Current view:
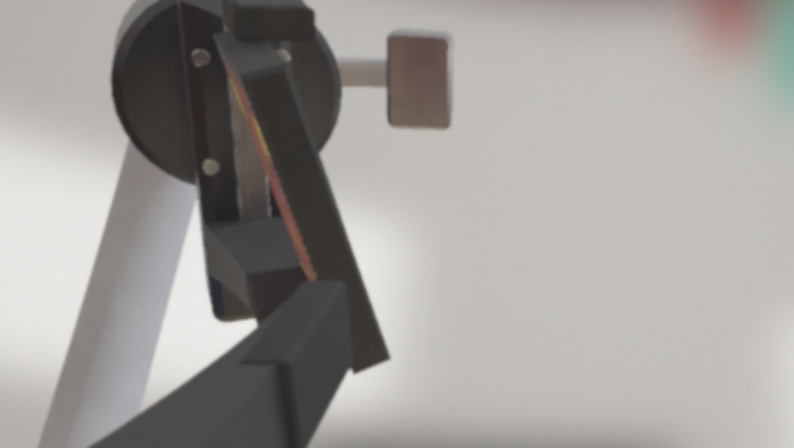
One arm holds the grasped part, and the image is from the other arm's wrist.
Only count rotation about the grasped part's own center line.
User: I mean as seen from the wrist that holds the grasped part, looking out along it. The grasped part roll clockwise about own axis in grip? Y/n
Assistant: Yes
